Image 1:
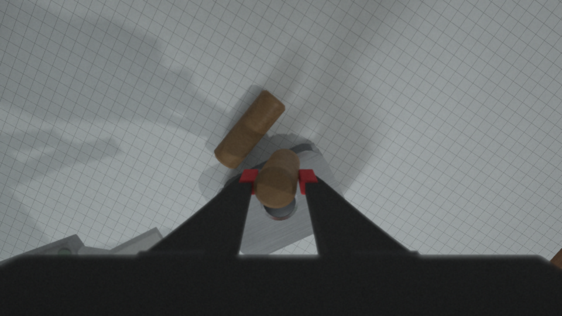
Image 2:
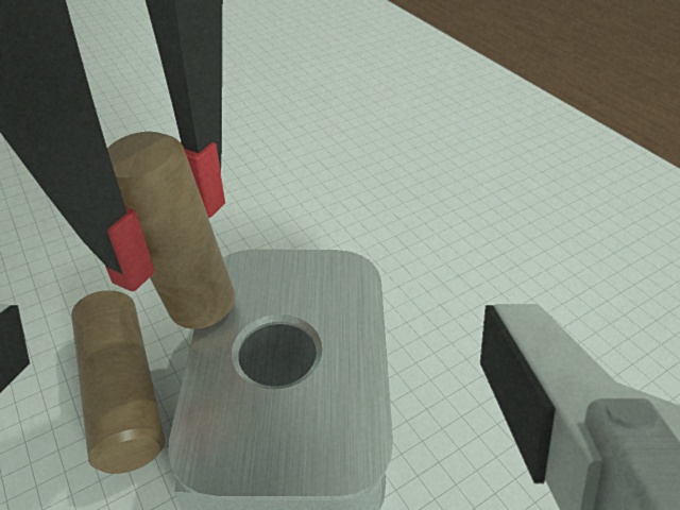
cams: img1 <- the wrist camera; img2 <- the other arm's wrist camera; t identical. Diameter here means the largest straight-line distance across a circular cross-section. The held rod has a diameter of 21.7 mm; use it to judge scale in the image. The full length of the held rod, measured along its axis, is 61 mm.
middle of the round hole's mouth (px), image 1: [279, 203]
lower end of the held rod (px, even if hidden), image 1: [284, 163]
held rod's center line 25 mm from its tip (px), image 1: [281, 171]
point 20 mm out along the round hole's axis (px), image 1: [279, 214]
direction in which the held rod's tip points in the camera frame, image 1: [0.10, -0.19, 0.98]
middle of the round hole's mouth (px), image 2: [277, 349]
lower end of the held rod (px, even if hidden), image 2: [203, 304]
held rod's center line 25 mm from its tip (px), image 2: [180, 253]
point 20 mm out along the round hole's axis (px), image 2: [272, 307]
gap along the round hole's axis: 1.2 mm
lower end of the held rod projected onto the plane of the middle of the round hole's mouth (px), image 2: [203, 306]
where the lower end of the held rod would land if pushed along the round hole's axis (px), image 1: [284, 163]

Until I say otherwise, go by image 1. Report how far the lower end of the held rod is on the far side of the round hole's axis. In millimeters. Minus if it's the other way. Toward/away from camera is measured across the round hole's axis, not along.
-29.8

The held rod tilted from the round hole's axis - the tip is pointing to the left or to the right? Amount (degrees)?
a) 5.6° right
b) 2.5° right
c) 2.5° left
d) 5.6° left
a

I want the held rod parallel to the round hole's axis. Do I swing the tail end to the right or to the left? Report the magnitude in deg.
5.6° right

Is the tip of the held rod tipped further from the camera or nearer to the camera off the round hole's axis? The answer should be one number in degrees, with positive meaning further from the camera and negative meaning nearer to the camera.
3.4

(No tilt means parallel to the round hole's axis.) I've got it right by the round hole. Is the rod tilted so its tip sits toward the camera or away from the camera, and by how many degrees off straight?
Tip away from the camera, 3.4°
